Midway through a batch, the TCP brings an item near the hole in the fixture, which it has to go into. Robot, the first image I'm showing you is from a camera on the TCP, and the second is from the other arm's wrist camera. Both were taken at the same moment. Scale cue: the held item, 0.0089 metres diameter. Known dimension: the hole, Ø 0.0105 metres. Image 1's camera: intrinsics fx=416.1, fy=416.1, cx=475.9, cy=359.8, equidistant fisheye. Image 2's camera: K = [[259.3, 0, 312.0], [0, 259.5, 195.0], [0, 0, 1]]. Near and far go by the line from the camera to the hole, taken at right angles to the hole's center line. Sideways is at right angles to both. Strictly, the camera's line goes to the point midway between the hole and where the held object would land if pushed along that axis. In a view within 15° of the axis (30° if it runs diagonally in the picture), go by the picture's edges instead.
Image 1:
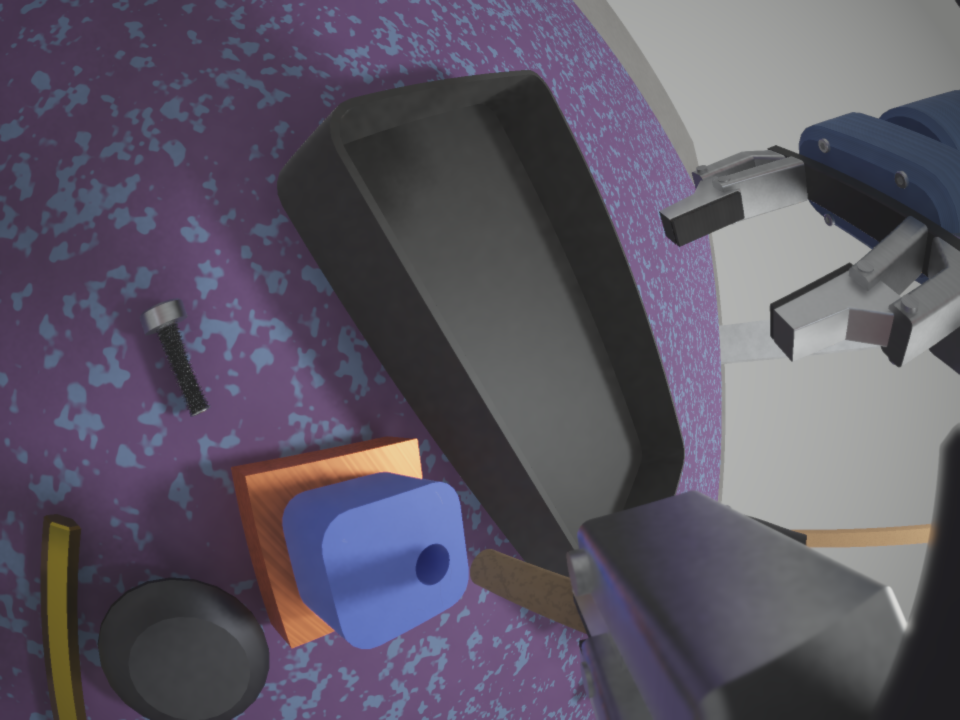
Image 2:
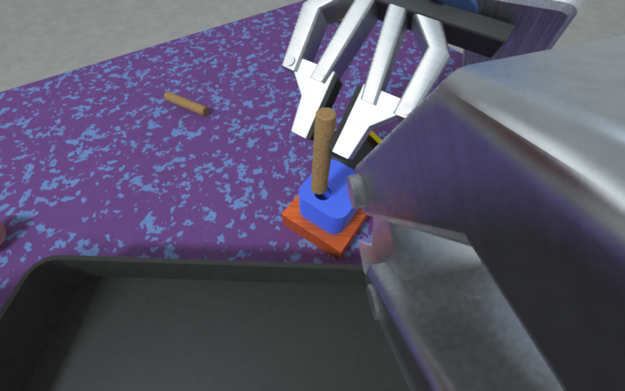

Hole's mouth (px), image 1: [433, 564]
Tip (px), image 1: [483, 566]
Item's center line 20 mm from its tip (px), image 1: [553, 596]
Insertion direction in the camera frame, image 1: [-0.73, 0.09, 0.68]
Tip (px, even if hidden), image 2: [318, 188]
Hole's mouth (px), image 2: [322, 192]
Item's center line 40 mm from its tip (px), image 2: [324, 128]
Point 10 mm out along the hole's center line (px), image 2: [323, 183]
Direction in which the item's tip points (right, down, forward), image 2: [-0.04, 0.63, 0.78]
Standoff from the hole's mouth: 1.1 cm
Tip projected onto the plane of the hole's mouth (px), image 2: [318, 199]
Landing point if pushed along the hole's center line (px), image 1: [449, 555]
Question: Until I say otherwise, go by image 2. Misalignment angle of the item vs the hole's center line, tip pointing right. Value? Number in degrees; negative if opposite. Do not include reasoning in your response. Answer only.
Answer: -1
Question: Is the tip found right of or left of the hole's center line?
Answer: Left
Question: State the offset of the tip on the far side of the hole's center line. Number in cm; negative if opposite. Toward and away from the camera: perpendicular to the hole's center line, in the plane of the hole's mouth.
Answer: -0.5
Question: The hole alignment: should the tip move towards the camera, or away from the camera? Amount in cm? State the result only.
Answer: Away, 0.5 cm
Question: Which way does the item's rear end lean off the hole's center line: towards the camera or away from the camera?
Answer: Away
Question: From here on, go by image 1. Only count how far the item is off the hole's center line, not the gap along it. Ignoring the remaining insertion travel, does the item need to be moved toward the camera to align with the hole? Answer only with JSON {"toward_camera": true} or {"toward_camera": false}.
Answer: {"toward_camera": true}
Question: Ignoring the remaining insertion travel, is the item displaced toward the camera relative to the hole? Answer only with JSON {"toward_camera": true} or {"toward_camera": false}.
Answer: {"toward_camera": false}
